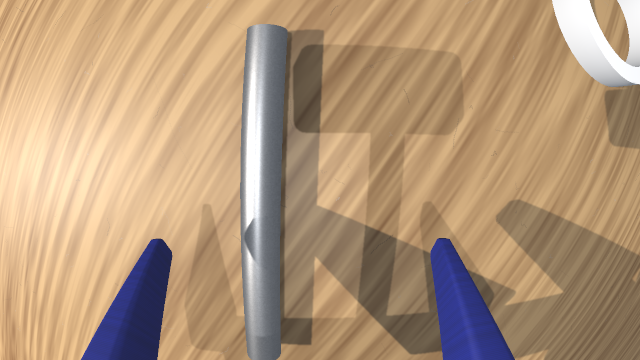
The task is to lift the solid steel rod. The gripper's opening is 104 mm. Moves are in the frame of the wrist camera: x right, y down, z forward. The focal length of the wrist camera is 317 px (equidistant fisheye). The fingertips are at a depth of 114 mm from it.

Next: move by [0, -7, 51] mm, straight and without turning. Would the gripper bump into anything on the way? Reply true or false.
true

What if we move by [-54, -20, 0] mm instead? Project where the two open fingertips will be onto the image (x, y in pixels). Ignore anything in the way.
[71, 192] and [291, 192]

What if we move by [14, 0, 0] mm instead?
[198, 247] and [465, 243]

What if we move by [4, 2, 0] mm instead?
[175, 252] and [441, 251]

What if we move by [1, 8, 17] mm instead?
[187, 256] and [421, 256]

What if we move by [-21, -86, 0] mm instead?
[135, 44] and [377, 25]

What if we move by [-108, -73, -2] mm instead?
[14, 94] and [160, 60]

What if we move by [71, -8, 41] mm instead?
[340, 215] and [520, 208]

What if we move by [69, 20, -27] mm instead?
[347, 333] and [599, 291]
